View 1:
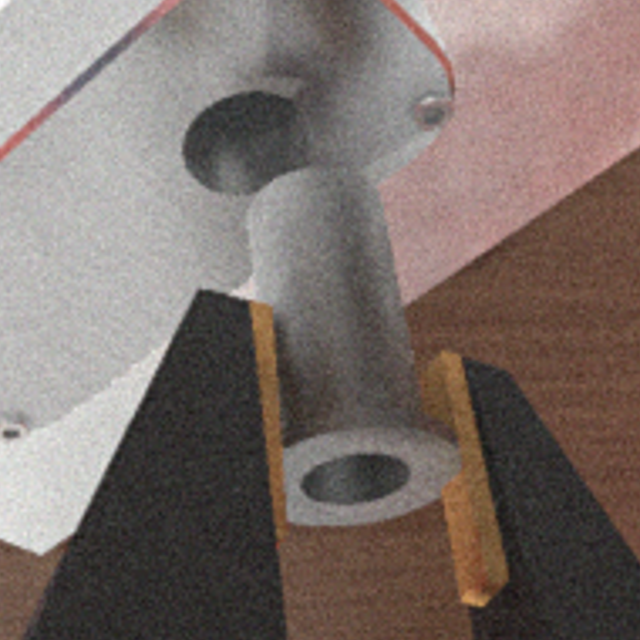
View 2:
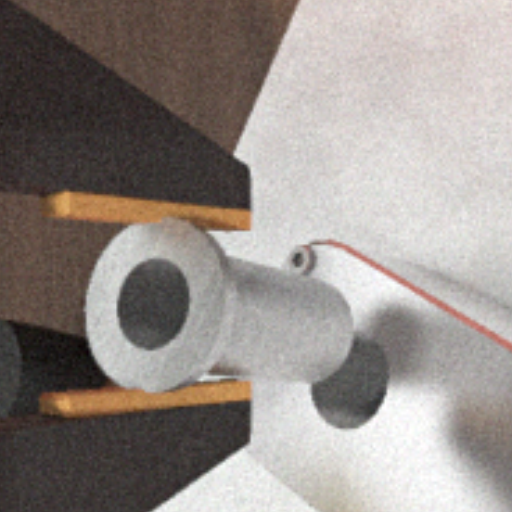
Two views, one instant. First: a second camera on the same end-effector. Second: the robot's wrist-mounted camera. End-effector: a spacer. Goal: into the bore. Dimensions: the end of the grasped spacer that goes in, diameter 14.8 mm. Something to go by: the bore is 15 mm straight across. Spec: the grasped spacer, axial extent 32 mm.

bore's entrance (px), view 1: (248, 145)
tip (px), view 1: (314, 212)
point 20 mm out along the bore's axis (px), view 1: (279, 272)
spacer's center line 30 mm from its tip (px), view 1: (352, 457)
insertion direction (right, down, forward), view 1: [-0.17, -0.72, 0.67]
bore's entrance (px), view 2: (348, 379)
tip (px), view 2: (308, 330)
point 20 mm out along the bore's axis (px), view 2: (253, 369)
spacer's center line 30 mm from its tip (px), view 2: (166, 306)
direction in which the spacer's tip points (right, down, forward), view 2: [0.43, 0.12, 0.90]
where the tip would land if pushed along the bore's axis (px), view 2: (350, 337)
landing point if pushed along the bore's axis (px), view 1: (298, 155)

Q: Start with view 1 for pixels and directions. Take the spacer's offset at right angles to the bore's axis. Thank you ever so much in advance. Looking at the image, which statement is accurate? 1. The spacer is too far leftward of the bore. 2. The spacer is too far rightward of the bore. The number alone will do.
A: 2

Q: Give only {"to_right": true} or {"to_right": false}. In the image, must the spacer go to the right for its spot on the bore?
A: {"to_right": false}

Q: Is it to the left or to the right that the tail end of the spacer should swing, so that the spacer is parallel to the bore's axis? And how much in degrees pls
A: right, 5°

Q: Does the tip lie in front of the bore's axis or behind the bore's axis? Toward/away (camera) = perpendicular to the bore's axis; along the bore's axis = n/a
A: behind

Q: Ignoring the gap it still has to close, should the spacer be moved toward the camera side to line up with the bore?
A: Yes

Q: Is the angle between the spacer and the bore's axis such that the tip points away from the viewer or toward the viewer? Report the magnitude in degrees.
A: toward, 7°

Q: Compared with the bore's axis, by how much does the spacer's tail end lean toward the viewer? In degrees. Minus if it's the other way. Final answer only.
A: -7

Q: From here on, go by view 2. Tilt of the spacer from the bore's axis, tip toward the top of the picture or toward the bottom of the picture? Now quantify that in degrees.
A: 0°
